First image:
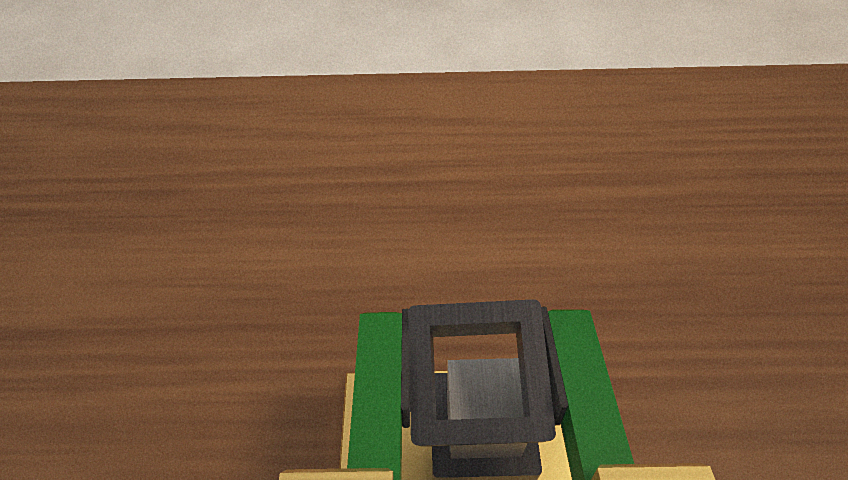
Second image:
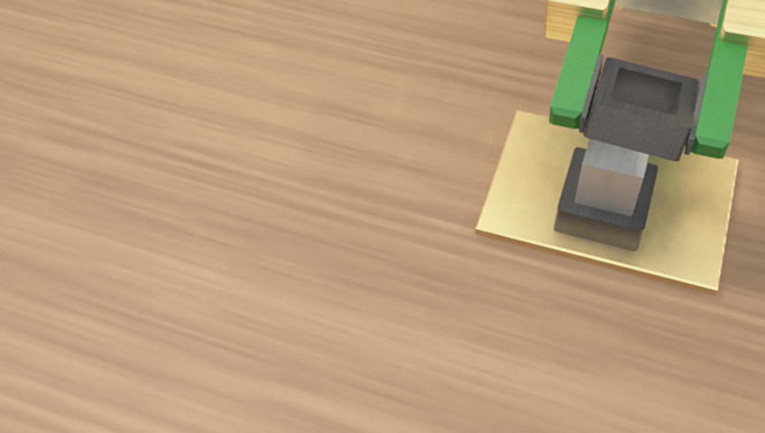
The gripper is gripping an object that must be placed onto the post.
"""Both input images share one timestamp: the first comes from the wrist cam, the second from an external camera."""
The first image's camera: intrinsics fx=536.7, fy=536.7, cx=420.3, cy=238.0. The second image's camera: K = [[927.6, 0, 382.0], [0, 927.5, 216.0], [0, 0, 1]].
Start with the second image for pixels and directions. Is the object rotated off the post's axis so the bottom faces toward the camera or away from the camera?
Toward
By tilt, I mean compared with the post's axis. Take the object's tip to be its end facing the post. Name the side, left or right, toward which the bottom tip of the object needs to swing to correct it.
right
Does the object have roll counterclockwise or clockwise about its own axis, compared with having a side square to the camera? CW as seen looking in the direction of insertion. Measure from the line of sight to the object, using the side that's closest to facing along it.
Counterclockwise
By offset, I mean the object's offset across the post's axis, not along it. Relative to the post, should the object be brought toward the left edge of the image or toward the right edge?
It should be brought toward the left edge.
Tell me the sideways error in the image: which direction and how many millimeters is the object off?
Right, 3.4 mm
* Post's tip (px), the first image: x=487, y=394
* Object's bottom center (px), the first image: x=477, y=377
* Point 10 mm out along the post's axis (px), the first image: x=490, y=380
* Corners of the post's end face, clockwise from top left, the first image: x=447, y=360, x=521, y=358, x=531, y=433, x=451, y=435
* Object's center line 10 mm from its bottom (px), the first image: x=477, y=371
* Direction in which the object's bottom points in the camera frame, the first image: [0.08, 0.38, 0.92]
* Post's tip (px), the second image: x=618, y=148
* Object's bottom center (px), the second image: x=635, y=124
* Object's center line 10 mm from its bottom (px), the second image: x=644, y=98
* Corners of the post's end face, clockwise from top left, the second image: x=594, y=120, x=653, y=133, x=643, y=177, x=582, y=163
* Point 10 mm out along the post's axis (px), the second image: x=623, y=128
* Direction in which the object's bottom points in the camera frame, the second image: [-0.10, 0.75, 0.65]
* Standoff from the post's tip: 12.7 mm
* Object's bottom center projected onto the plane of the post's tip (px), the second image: x=628, y=150
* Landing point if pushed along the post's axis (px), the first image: x=474, y=396
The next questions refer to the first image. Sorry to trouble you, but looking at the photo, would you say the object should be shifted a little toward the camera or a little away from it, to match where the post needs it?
away
